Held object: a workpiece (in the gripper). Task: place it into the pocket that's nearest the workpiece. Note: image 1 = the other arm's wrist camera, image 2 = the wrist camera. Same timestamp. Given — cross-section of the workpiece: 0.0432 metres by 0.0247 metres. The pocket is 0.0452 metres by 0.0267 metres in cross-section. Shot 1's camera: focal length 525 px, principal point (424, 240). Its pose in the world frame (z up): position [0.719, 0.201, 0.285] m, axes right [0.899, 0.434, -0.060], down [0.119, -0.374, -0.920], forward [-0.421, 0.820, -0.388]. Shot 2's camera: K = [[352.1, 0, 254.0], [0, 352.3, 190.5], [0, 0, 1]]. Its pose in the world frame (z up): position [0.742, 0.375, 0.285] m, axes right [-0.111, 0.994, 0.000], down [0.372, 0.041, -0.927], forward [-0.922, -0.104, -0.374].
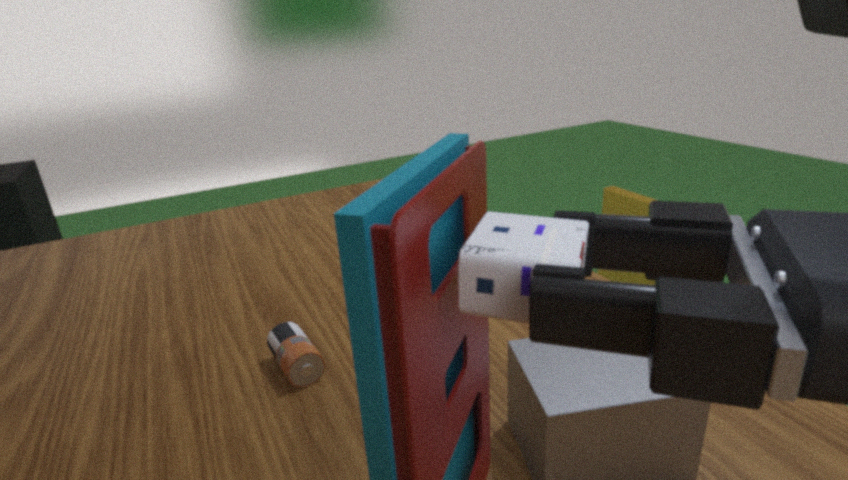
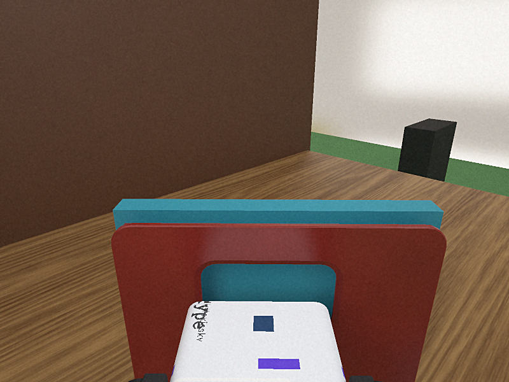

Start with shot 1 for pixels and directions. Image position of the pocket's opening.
(451, 242)
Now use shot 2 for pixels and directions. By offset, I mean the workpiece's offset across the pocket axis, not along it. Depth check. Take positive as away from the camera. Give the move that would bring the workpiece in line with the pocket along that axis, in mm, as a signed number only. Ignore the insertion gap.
-4.4
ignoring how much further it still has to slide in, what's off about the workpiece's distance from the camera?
it's too far
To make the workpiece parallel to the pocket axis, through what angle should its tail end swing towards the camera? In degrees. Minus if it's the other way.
+2
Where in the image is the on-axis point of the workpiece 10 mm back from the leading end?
(257, 356)
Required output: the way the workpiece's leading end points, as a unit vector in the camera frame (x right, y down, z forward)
[0.01, -0.41, 0.91]
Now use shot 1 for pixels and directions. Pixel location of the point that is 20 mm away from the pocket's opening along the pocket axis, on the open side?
(503, 246)
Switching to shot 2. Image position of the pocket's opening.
(268, 299)
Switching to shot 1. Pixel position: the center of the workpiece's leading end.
(473, 259)
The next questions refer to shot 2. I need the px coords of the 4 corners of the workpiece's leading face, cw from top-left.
(189, 301), (326, 302), (320, 357), (195, 356)
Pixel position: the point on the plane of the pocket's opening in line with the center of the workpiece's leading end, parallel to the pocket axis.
(258, 310)
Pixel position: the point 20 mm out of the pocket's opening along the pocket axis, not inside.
(269, 345)
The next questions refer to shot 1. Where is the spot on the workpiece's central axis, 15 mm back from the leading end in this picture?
(514, 264)
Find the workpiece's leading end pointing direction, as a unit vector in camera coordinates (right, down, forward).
[-0.94, -0.11, 0.32]
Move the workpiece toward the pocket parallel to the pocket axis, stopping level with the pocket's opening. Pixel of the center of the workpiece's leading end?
(449, 256)
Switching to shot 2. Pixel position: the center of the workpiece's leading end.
(258, 330)
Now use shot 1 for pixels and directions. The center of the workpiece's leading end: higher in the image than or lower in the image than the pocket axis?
Lower
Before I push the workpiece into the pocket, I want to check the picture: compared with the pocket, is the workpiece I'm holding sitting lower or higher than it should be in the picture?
lower
